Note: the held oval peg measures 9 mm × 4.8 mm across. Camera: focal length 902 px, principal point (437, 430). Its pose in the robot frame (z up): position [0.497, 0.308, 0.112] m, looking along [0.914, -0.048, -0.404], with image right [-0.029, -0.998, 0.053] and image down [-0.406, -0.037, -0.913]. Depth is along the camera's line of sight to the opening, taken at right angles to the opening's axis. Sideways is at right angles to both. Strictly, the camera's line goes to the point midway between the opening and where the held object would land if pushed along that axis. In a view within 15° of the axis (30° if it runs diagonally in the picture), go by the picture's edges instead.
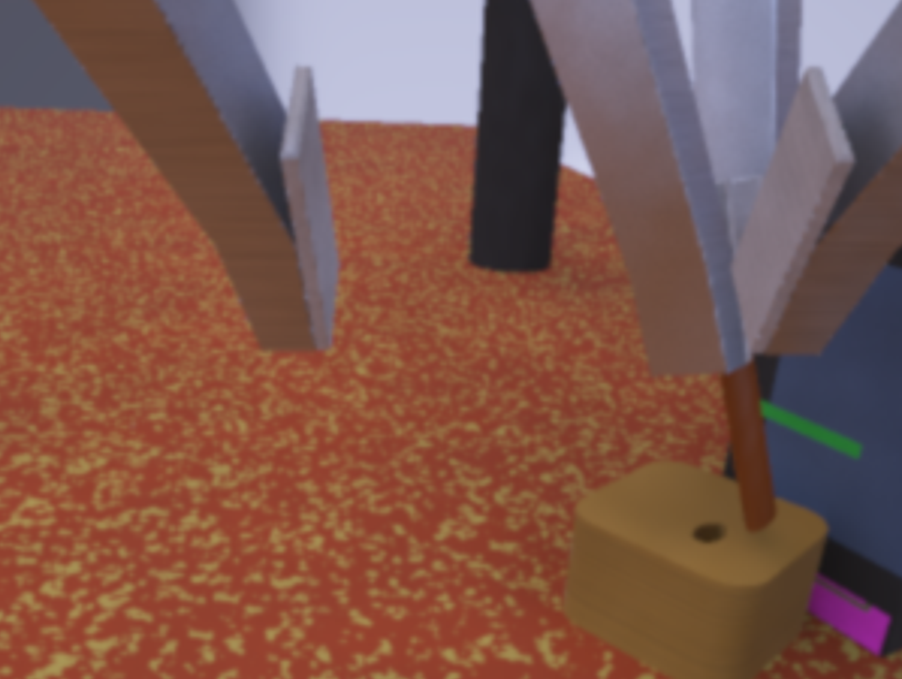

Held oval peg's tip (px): (761, 518)
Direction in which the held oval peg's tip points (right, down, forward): [0.29, 0.85, 0.45]
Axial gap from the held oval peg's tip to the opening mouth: 0.004 m

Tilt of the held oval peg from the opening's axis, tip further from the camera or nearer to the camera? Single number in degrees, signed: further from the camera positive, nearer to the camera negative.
11

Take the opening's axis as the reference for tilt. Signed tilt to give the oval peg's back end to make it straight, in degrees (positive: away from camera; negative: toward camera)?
+11°

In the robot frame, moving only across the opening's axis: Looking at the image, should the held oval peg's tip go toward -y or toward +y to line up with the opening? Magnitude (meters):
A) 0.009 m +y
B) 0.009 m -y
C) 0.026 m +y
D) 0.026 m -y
A

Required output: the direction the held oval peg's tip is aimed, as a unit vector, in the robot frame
[0.06, -0.34, -0.94]

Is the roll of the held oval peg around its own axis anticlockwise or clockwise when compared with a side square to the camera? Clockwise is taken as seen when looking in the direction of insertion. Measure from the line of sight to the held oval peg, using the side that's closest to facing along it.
Clockwise

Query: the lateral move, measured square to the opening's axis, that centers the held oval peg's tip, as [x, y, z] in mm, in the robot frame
[1.5, 8.8, 0.0]

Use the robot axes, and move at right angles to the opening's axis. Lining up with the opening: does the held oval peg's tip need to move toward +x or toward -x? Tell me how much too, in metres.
0.001 m +x

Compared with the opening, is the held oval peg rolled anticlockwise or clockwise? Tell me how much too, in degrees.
Can't tell exactly from this view: somewhere between 5 degrees clockwise and 24 degrees anticlockwise. I'd look again from closer, or from another side.
